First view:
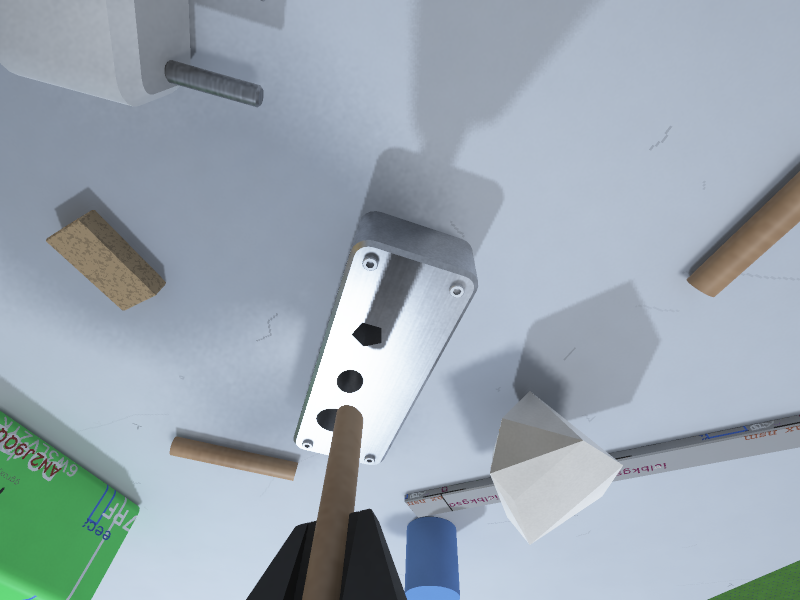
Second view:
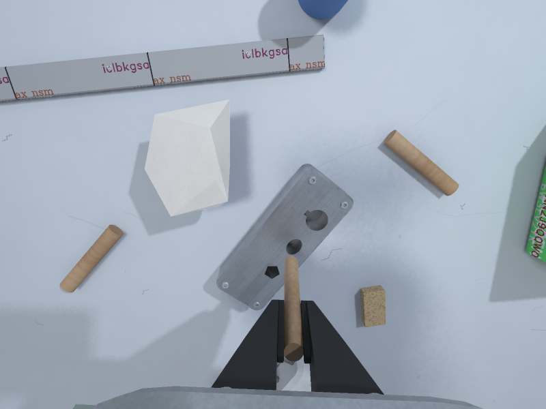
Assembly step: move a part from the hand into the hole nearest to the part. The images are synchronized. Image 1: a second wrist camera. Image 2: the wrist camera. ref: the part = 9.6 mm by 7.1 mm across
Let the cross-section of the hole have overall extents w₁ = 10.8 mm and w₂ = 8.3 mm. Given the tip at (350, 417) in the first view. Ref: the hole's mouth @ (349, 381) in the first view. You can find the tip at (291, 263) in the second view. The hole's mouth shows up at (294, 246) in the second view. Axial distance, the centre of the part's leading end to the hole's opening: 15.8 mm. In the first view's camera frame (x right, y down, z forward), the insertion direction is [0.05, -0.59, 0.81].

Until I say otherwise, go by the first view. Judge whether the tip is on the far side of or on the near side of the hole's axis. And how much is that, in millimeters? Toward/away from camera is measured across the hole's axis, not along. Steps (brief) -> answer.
The first view: tip at (350, 417), hole at (349, 381)
The second view: tip at (291, 263), hole at (294, 246)
Let g be the gap along the axis, d the offset away from the first view's camera, and s the offset to the right in the first view
s ≈ 2.0 mm
In the first view it looks 9.6 mm out along the axis: 0.74 g + 0.67 d - 0.01 s = 9.6
In the second view it looks 8.0 mm out along the axis: 0.46 g - 0.63 d - 0.63 s = 8.0
Solving: g = 15.8 mm, d = -3.1 mm
Answer: 3.1 mm to the near side
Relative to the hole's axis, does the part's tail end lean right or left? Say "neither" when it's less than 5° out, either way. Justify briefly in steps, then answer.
Tip at (350, 417)
30 mm back along its center line: (335, 518)
If it were straight, that would be at (330, 528)
The difference has a component of 3.1 px right
At about 4.61 px/mm, that's 3.1 / 4.61 = 0.7 mm
Its tail end leans asin(0.7 / 30) = 1° that way, so its tip points left
Answer: neither
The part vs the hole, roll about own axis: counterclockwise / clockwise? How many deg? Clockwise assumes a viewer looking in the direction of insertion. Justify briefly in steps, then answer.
Across its tip, its midline runs from (338, 420) to (361, 414)
Matched to the hole, that would run from (337, 414) to (362, 420)
So it's rolled about 38° counterclockwise
Answer: 38° counterclockwise
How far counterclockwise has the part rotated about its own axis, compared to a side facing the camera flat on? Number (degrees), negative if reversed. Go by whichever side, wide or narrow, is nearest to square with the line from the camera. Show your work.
Across its tip, its midline runs from (338, 420) to (361, 414)
Square to the camera, that would run from (337, 416) to (362, 419)
So it's rolled about 29° counterclockwise
Answer: 29
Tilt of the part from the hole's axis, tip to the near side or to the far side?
Far side
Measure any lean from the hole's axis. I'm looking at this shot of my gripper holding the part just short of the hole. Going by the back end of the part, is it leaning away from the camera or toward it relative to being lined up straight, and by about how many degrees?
Toward the camera, 8°
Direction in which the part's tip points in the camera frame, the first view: [0.00, -0.48, 0.88]
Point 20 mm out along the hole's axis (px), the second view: (298, 264)
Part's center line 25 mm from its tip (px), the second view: (292, 296)
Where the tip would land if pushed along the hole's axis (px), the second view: (288, 249)
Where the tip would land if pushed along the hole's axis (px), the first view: (357, 375)
